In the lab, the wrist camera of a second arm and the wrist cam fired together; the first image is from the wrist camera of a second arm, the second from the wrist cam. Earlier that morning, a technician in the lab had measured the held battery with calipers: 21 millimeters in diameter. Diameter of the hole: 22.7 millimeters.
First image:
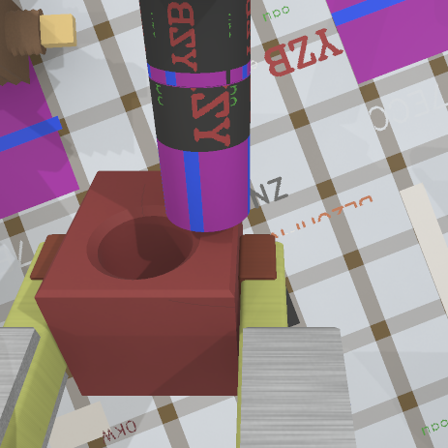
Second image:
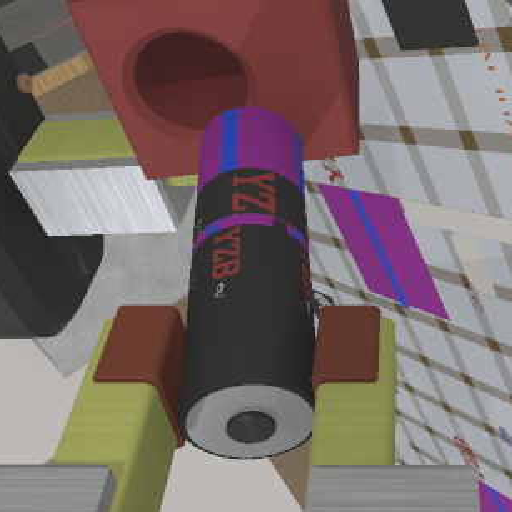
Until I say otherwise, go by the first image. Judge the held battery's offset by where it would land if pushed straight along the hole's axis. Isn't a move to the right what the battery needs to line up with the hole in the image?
No
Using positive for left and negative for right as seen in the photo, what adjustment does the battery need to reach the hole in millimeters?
+16.3 mm
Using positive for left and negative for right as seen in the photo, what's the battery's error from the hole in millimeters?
-16.3 mm
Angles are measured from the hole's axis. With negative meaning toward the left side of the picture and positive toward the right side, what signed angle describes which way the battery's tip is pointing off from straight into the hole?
-2°
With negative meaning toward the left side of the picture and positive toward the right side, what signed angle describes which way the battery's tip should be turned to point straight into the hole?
+2°
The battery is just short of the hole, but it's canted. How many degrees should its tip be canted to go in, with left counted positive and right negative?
-2°
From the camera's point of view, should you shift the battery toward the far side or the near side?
The near side
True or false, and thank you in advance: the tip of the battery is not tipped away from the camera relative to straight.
True
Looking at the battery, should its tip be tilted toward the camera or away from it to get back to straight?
away
